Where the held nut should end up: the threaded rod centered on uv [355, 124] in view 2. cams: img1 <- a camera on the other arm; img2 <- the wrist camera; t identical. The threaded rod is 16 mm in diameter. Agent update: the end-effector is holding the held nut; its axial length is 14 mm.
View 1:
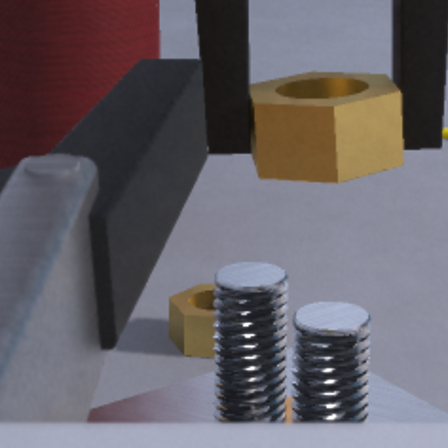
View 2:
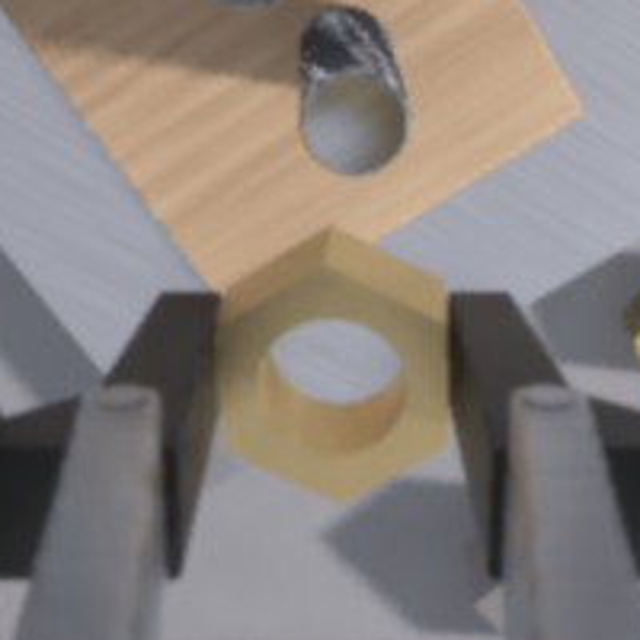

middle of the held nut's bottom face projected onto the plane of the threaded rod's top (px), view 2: [331, 234]
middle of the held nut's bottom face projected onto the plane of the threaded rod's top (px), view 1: [322, 349]

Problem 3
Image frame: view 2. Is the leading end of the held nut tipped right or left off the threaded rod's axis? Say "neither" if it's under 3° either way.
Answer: right

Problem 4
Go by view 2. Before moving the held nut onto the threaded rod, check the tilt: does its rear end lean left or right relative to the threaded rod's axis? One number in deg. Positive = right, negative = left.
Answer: -4.2
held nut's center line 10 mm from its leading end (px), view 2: [333, 375]
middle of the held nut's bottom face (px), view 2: [338, 340]

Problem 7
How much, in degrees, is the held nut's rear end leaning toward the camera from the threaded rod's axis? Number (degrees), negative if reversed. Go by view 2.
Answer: 1.5
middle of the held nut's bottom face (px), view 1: [326, 161]
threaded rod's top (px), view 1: [332, 315]
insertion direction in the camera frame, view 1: [-0.05, 0.97, 0.26]
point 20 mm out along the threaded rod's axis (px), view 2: [361, 167]

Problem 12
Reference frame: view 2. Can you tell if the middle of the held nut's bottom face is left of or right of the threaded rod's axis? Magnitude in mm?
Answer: 4.8 mm left

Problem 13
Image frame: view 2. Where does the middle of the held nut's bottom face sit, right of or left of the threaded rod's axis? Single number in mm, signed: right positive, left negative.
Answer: -4.8
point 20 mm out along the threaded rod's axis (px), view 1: [334, 220]
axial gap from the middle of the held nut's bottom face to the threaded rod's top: 36.7 mm

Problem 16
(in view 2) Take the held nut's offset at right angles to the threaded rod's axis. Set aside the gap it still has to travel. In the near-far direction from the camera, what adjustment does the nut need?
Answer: Move it nearer the camera.

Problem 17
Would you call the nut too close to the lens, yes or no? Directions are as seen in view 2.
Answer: No
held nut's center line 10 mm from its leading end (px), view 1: [323, 107]
